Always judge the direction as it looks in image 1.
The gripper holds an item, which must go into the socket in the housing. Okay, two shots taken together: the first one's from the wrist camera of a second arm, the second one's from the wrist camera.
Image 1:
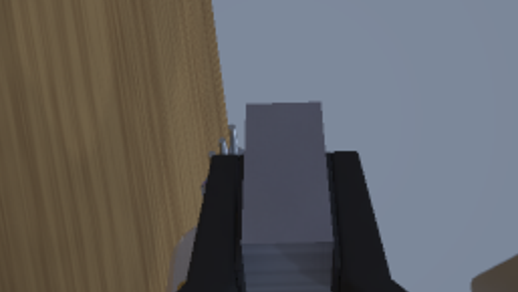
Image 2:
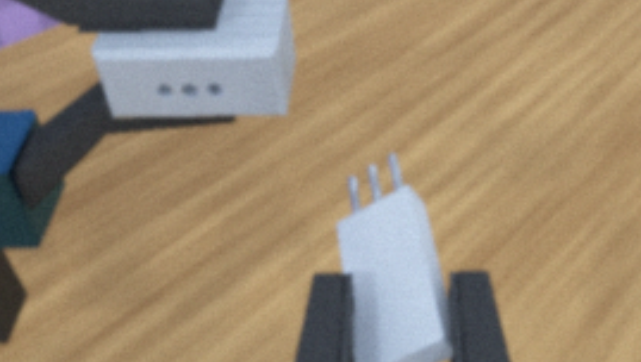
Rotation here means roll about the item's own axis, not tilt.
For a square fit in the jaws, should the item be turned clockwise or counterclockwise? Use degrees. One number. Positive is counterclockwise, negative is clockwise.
29

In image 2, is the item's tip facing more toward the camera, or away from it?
Away
